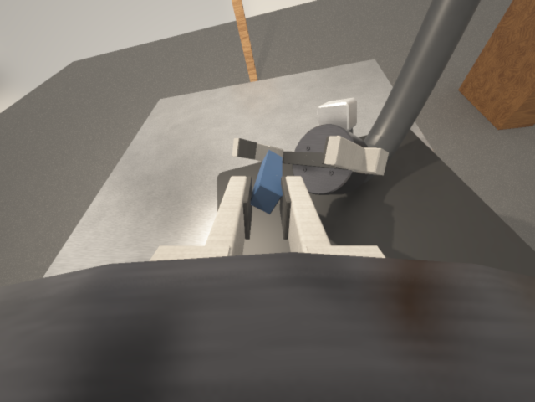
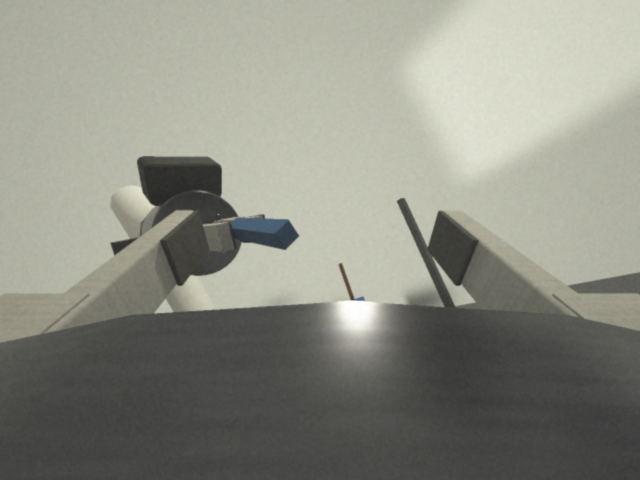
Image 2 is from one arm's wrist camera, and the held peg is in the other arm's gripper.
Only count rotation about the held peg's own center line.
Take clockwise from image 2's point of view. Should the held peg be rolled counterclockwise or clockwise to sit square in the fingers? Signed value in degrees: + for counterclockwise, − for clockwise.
-28

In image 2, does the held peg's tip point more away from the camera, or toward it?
toward

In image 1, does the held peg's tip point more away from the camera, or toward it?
away
